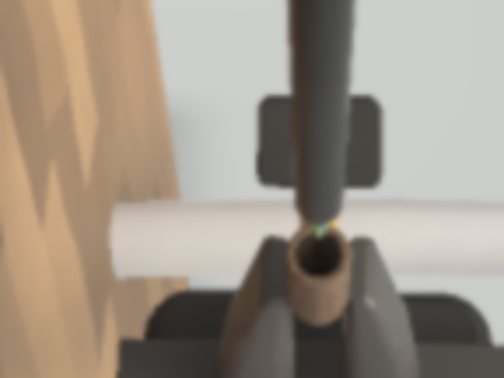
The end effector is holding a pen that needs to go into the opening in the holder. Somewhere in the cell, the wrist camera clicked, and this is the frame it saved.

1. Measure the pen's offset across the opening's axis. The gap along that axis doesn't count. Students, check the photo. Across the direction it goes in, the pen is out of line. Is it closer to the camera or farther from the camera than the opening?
Closer
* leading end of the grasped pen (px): (318, 234)
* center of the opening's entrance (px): (318, 253)
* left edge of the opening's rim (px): (294, 253)
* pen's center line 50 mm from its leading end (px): (319, 144)
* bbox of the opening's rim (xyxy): [294, 230, 342, 277]
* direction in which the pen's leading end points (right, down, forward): [0.02, 0.40, 0.92]
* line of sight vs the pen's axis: 16°
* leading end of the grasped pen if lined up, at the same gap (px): (318, 216)
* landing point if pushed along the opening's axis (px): (318, 270)
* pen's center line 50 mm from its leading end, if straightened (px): (319, 144)
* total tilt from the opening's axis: 0°
